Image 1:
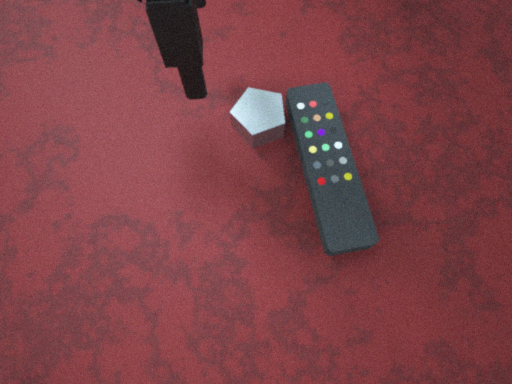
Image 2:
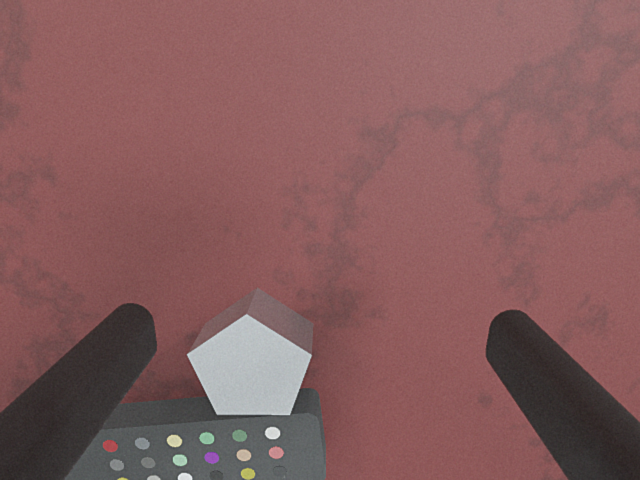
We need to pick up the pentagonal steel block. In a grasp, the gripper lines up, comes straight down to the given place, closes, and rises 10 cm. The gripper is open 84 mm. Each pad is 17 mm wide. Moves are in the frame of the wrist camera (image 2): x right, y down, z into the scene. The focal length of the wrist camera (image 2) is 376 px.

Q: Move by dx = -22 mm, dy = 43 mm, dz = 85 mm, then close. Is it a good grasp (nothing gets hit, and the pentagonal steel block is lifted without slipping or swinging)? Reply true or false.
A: true
